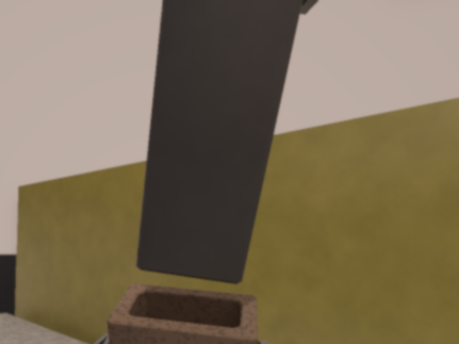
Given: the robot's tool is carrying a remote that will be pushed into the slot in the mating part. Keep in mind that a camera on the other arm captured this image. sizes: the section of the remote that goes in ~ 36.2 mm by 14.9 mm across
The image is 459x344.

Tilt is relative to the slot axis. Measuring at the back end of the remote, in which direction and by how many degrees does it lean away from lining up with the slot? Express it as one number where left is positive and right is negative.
-7°
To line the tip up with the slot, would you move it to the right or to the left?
left
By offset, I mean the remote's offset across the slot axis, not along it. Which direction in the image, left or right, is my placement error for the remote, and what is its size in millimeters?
Right, 1 mm
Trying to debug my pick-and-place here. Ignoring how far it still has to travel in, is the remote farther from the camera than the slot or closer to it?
Farther
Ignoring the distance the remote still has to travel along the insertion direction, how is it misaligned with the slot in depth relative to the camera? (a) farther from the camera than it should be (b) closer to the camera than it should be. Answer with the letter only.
a
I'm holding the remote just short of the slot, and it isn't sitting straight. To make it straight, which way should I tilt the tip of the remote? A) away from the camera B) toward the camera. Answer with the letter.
A
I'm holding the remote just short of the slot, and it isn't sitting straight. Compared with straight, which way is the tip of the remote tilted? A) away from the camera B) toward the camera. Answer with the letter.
B
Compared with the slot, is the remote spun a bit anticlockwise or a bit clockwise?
anticlockwise
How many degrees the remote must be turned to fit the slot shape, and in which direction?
7° clockwise
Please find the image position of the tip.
(188, 270)
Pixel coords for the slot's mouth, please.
(185, 307)
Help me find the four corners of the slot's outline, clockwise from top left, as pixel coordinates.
(140, 290), (241, 300), (240, 328), (125, 314)
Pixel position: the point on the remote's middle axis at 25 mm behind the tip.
(199, 200)
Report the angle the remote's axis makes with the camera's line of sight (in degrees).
68
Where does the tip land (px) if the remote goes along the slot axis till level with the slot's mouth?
(188, 298)
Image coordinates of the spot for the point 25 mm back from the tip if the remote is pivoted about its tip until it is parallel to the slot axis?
(190, 201)
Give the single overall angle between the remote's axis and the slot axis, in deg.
8
